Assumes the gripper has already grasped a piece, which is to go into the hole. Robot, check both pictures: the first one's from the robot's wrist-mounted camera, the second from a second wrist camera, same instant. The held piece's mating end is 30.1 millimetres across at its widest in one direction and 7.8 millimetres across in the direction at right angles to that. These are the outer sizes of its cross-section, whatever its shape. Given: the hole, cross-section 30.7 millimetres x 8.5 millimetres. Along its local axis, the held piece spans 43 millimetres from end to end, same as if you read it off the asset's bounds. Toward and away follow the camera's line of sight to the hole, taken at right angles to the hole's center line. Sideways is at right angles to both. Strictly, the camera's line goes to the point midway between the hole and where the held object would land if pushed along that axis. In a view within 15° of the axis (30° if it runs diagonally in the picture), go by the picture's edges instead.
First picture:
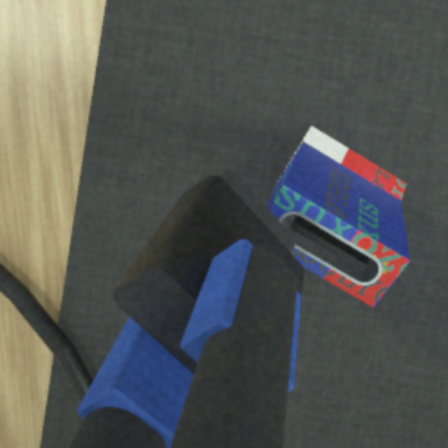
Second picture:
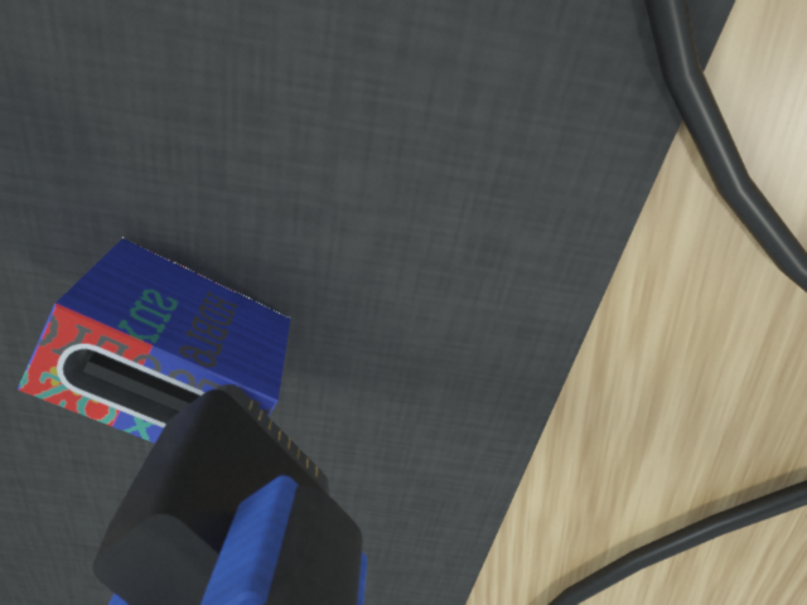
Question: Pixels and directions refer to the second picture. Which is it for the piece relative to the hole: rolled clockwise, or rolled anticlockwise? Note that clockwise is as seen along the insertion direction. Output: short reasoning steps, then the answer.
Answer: Across its leading end, its midline runs from (213, 389) to (321, 497)
Matched to the hole, that would run from (194, 411) to (339, 477)
So it's rolled about 22° clockwise
Answer: clockwise
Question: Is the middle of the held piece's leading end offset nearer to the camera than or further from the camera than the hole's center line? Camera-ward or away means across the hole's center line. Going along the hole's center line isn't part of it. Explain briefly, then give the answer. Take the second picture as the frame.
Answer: The second picture: leading end at (269, 445), hole at (150, 396)
The first picture: leading end at (255, 212), hole at (329, 248)
Let g be the gap along the axis, d the offset away from the second picture's camera, and s the offset to the right in the second picture
s ≈ 22.8 mm
In the second picture it looks 0.1 mm out along the axis: 0.56 g + 0.81 d - 0.14 s = 0.1
In the first picture it looks -6.0 mm out along the axis: 0.55 g - 0.82 d - 0.19 s = -6.0
Solving: g = 1.5 mm, d = 3.0 mm
Answer: further
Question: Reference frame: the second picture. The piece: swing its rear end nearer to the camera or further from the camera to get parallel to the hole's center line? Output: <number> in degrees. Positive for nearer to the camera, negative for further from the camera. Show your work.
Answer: Leading end at (269, 445)
10 mm back along its center line: (262, 475)
If it were straight, that would be at (263, 479)
The difference has a component of 3.7 px nearer to the camera
At about 4.83 px/mm, that's 3.7 / 4.83 = 0.8 mm
Its rear end leans asin(0.8 / 10) = 5° that way, so its leading end points further from the camera
Answer: -5
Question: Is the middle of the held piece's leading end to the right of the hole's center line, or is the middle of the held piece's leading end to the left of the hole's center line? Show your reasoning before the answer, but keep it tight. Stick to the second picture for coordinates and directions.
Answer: Leading end at (269, 445), hole at (150, 396)
Gap along the axis ≈ 1.4 mm
Pushed straight in, it lands at (270, 440)
Its miss has a component of 127.3 px to the right
Scale that way ≈ 5.6 px/mm
Offset = 127.3 / 5.6 = 22.7 mm
Answer: right
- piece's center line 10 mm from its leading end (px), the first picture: (245, 234)
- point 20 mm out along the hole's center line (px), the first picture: (321, 297)
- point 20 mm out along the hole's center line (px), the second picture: (115, 466)
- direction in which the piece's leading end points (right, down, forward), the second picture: [-0.08, -0.31, 0.95]
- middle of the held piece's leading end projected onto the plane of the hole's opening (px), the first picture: (256, 209)
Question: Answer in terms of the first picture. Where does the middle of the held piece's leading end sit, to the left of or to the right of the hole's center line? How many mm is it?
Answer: left, 22.5 mm
